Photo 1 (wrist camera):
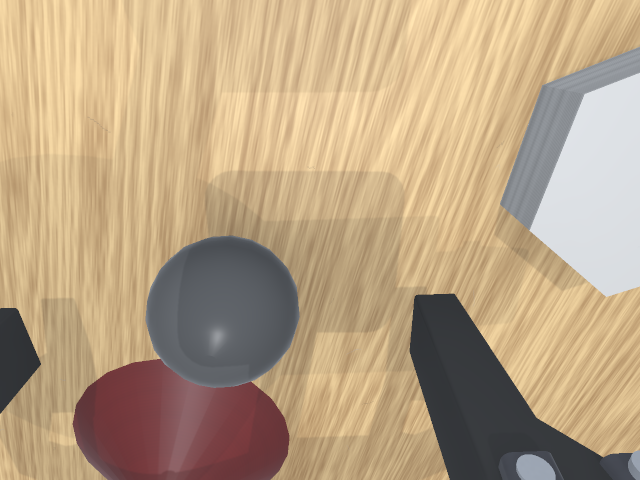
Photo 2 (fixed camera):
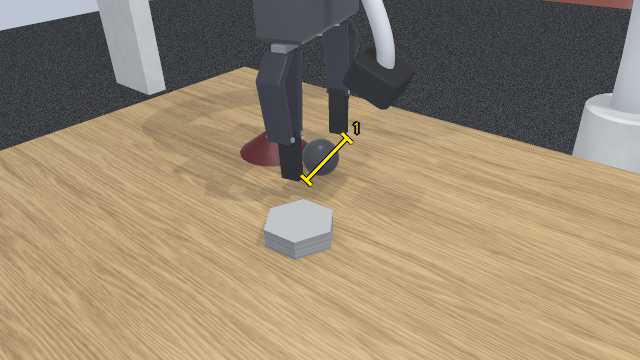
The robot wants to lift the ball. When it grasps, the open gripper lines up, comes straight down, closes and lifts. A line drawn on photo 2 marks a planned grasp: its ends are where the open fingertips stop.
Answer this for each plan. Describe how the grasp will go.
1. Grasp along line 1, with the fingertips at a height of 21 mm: It's held firmly, and lifts cleanly.
